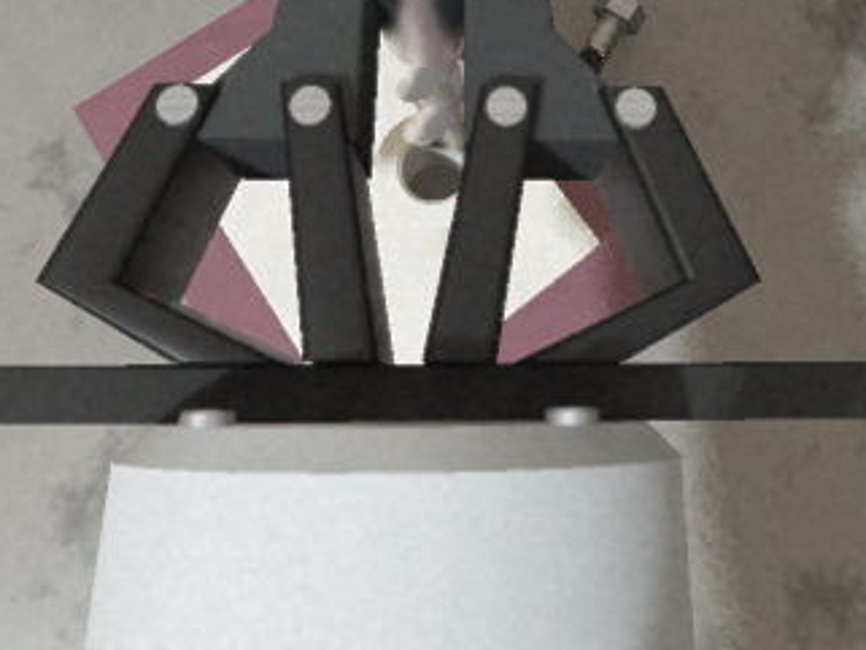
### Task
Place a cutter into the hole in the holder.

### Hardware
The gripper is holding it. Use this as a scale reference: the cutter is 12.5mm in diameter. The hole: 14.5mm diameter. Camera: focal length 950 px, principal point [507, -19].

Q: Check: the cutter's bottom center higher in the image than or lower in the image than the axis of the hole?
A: Higher
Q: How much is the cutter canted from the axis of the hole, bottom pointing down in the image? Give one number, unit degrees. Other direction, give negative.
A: -1
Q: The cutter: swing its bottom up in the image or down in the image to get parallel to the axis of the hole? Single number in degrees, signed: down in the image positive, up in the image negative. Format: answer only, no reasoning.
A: 1
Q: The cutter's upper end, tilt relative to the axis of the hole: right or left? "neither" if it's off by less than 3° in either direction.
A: neither
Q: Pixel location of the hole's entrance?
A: [434, 166]
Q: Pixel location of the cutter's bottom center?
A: [433, 134]
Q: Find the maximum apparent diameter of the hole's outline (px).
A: 67 px
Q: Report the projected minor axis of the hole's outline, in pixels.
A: 65 px
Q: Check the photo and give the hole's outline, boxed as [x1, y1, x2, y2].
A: [401, 134, 467, 200]
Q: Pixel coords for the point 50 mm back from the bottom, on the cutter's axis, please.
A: [426, 61]
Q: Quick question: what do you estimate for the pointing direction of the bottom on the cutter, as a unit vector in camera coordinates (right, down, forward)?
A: [-0.05, 0.39, 0.92]
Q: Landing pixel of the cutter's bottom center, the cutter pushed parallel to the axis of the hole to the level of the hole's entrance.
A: [434, 142]
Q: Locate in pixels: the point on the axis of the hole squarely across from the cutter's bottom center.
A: [433, 159]
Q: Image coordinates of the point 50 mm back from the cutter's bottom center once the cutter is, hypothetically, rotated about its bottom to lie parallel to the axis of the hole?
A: [424, 58]
